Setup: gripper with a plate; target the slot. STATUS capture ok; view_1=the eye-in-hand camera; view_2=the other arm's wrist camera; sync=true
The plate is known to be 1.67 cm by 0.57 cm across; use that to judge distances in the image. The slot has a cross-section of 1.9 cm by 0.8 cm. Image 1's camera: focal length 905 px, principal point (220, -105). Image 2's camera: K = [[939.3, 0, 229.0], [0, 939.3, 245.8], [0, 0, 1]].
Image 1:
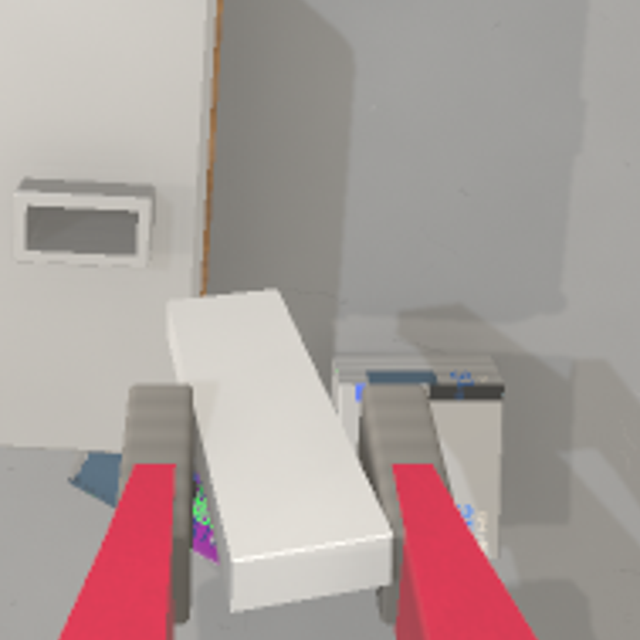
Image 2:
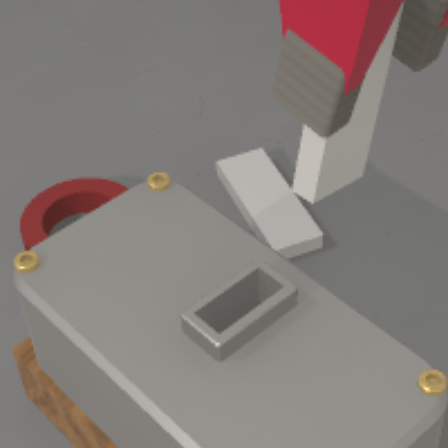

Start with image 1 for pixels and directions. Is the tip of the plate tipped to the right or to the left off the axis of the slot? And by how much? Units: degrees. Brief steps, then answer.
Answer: Tip at (222, 312)
30 mm back along its center line: (272, 456)
If it were straight, that would be at (223, 455)
The difference has a component of 49.3 px to the right
At about 8.54 px/mm, that's 49.3 / 8.54 = 5.8 mm
Its tail end leans asin(5.8 / 30) = 11° that way, so its tip points to the left
Final answer: Left, 11 deg
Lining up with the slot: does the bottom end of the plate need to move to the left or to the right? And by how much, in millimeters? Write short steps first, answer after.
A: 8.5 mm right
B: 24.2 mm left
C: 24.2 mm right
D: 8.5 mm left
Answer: Tip at (222, 312), slot at (81, 231)
Gap along the axis ≈ 19.0 mm
Pushed straight in, it lands at (222, 249)
Its miss has a component of 142.1 px to the right
Scale that way ≈ 5.88 px/mm
Offset = 142.1 / 5.88 = 24.2 mm
Final answer: B
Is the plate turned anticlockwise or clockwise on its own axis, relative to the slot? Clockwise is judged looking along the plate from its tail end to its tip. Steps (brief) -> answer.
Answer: Across its tip, its midline runs from (167, 318) to (277, 306)
Matched to the slot, that would run from (167, 315) to (276, 308)
So it's rolled about 3° anticlockwise
Final answer: Anticlockwise
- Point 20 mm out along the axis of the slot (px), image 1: (61, 294)
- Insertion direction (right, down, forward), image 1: [0.00, -0.10, 0.99]
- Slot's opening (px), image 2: (239, 299)
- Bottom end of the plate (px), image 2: (327, 184)
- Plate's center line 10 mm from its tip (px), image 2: (336, 143)
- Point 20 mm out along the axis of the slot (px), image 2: (236, 232)
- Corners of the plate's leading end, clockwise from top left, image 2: (291, 191), (341, 165), (362, 177), (312, 204)
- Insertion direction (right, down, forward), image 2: [0.03, 0.71, 0.71]
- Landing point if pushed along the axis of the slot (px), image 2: (324, 248)
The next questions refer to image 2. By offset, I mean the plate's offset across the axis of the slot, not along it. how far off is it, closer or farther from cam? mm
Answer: farther, 15.7 mm
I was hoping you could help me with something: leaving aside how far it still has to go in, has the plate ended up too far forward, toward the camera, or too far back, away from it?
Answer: back
